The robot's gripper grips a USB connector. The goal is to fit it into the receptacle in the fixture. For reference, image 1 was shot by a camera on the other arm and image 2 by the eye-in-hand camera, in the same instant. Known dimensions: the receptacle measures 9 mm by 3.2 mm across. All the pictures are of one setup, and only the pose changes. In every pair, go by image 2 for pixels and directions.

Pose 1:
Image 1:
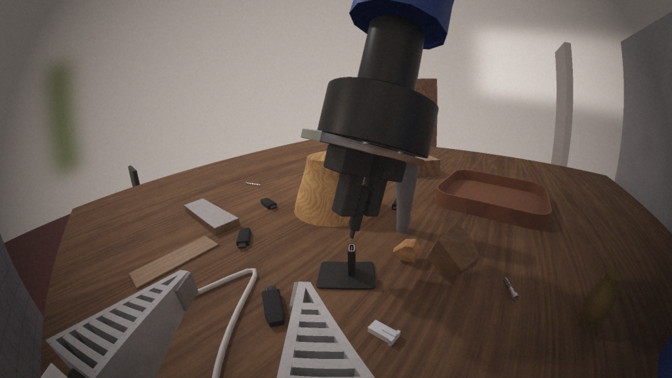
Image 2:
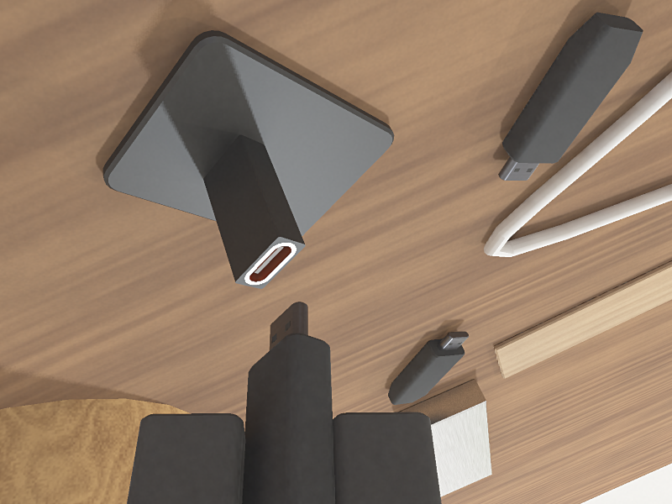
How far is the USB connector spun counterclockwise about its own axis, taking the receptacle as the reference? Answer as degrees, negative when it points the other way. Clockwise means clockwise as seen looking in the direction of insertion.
8.2

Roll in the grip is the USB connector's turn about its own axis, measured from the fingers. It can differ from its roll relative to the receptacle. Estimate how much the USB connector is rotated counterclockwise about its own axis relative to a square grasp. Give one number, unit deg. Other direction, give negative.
-30.7
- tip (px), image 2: [288, 315]
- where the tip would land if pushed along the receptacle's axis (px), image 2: [270, 264]
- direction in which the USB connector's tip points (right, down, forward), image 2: [-0.04, -0.77, 0.63]
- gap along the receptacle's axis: 9.7 mm

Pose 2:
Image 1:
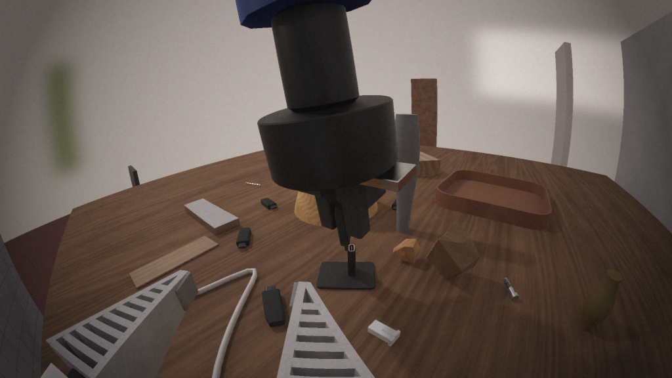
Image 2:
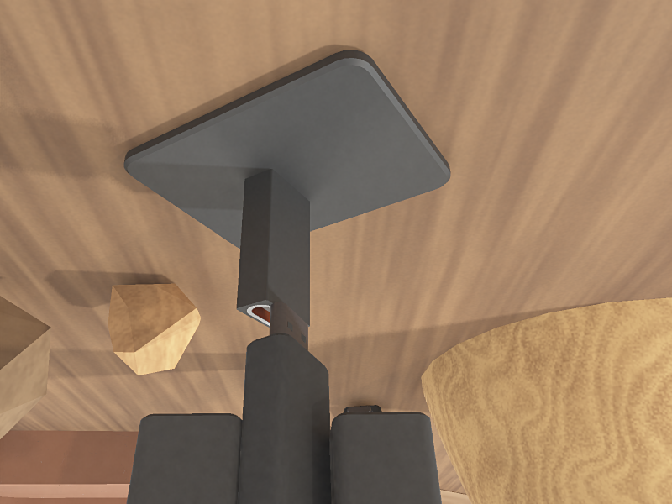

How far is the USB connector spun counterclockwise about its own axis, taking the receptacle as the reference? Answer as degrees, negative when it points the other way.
-3.3

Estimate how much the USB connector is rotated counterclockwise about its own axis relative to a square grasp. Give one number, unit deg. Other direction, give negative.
31.5
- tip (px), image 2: [289, 315]
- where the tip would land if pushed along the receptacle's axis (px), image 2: [289, 310]
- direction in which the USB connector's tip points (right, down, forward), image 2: [-0.04, -0.77, 0.63]
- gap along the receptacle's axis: 0.7 mm

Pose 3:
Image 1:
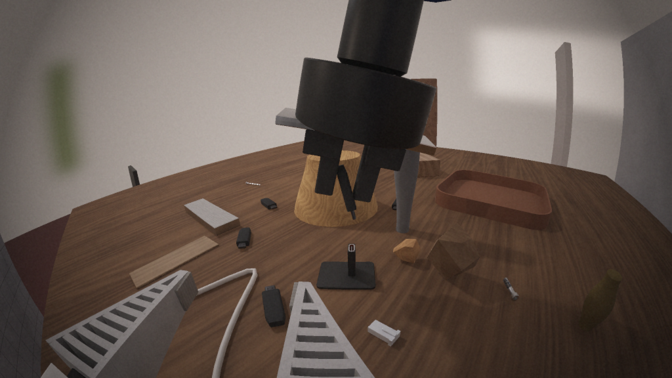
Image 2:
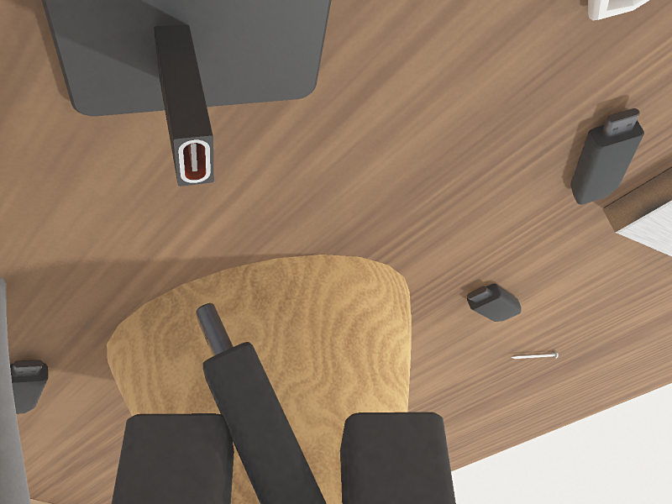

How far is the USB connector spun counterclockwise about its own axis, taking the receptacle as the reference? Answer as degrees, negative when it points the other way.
3.8

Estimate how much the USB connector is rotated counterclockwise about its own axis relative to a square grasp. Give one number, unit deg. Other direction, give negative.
-5.2
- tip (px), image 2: [205, 312]
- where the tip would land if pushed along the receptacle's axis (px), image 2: [179, 167]
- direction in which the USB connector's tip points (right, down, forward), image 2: [-0.45, -0.86, 0.23]
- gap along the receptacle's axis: 24.3 mm

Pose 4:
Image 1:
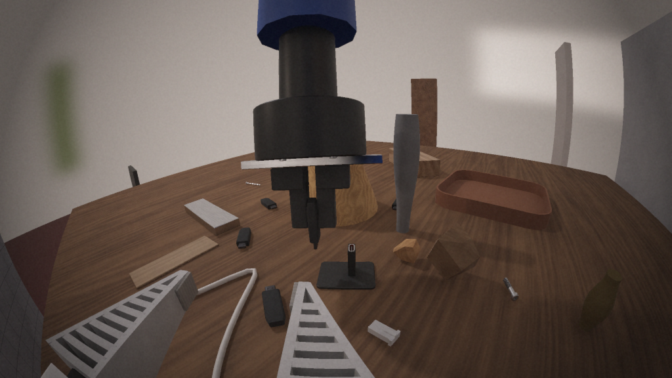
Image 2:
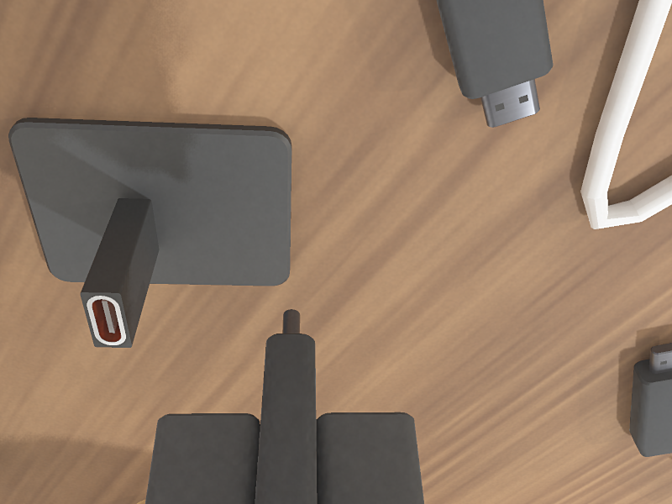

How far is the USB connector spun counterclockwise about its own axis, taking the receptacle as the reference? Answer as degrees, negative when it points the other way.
0.0

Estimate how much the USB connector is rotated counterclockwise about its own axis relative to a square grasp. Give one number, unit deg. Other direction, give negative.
-0.1
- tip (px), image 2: [291, 327]
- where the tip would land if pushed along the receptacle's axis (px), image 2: [291, 327]
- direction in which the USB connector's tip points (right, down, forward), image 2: [-0.04, -0.64, 0.77]
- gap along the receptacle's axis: 0.2 mm

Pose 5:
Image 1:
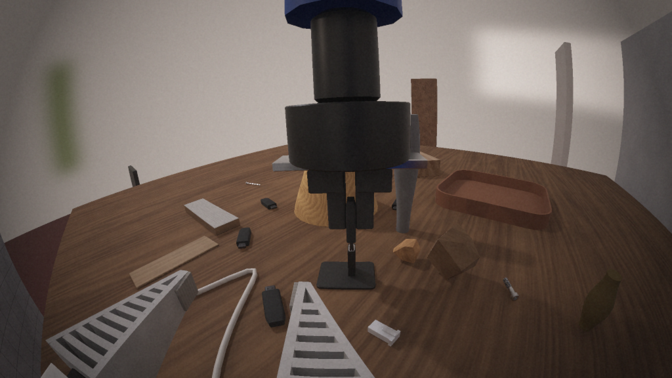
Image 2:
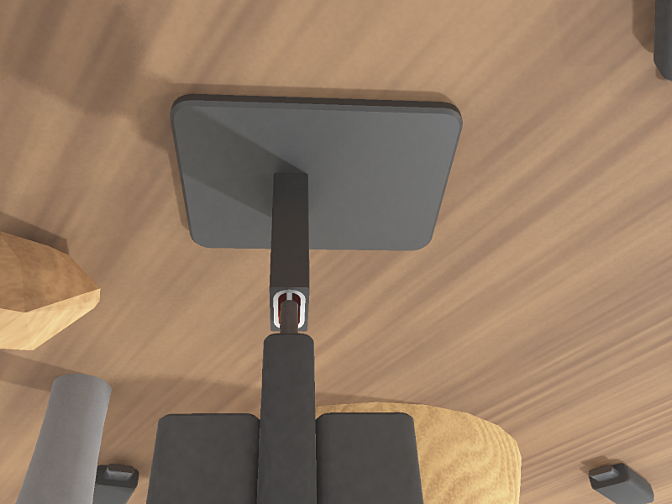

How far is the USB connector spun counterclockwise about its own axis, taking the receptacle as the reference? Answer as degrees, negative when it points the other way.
0.0

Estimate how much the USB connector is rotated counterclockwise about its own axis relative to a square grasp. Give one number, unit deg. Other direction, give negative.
0.0
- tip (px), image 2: [289, 315]
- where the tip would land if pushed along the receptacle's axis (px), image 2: [289, 310]
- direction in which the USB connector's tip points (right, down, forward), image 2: [-0.04, -0.77, 0.63]
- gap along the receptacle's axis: 0.9 mm

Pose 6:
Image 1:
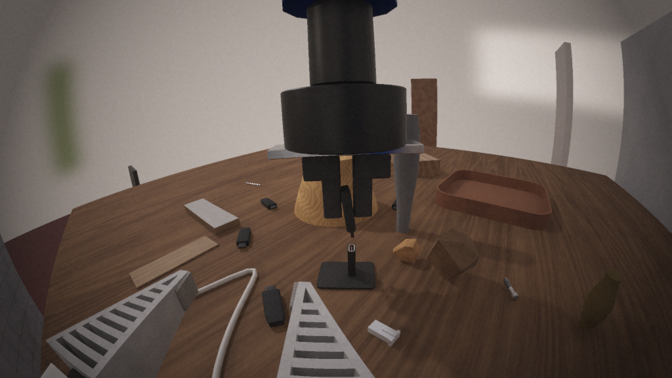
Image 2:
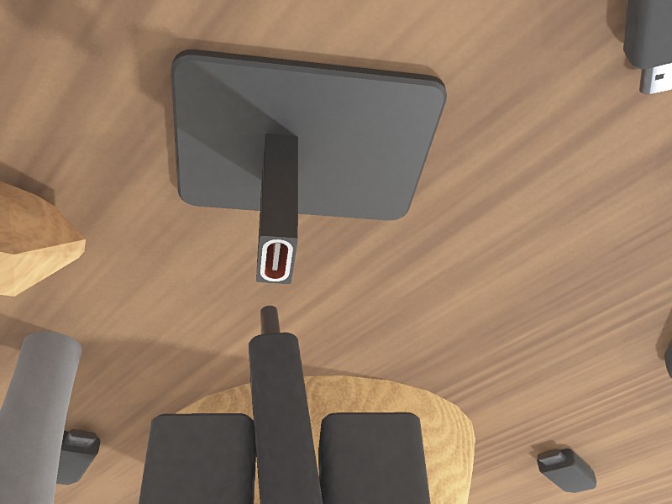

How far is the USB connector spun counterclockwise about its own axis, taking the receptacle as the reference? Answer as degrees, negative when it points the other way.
4.5

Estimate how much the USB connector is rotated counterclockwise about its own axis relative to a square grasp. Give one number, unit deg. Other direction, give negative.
0.1
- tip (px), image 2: [269, 322]
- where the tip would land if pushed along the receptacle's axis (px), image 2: [270, 270]
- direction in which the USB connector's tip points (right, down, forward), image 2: [-0.16, -0.70, 0.70]
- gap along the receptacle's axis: 9.8 mm
